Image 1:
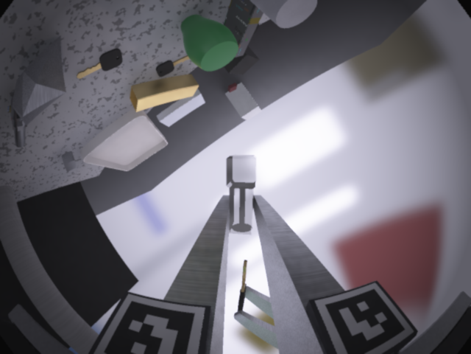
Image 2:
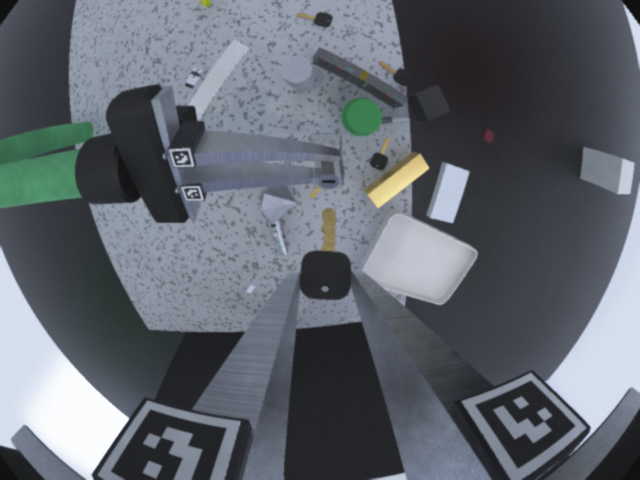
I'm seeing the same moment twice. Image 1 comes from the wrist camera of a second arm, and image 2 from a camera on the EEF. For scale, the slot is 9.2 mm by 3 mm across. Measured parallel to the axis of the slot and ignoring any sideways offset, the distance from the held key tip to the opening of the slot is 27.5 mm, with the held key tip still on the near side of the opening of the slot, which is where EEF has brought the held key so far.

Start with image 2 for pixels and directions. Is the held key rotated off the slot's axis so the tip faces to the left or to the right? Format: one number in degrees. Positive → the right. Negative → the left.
5.1
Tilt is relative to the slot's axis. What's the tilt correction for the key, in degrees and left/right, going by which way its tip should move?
5.1° left
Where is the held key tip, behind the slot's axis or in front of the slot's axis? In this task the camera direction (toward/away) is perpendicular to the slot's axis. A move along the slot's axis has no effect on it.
in front
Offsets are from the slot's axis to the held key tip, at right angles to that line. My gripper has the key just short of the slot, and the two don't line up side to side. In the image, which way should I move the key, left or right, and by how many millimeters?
Right, 1 mm
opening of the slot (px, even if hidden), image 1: [241, 227]
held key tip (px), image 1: [245, 260]
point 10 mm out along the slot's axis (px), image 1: [241, 239]
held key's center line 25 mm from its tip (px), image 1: [243, 285]
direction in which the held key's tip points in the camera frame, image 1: [0.05, -1.00, -0.08]
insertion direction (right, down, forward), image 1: [0.01, -0.99, -0.16]
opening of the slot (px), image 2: [328, 181]
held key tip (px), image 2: [328, 209]
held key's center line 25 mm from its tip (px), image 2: [327, 245]
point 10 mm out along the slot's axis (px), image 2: [329, 192]
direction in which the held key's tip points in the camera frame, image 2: [0.06, -0.86, 0.50]
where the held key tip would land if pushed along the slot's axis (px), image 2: [326, 177]
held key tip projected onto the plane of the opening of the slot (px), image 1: [246, 228]
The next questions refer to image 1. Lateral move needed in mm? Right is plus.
-3 mm
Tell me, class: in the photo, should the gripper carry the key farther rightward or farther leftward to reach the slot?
It should carry it farther leftward.
